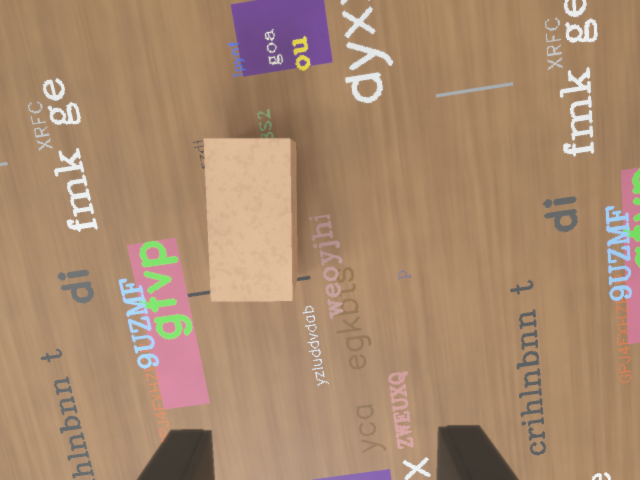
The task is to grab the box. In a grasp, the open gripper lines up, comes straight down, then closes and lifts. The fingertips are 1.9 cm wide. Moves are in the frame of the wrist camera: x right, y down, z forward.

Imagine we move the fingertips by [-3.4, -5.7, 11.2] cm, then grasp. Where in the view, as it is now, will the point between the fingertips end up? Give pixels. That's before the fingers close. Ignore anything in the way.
[248, 222]

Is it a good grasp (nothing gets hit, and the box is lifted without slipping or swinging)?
Yes

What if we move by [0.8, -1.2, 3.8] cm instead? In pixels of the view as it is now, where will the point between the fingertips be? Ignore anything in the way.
[351, 365]

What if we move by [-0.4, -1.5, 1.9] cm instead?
[309, 374]
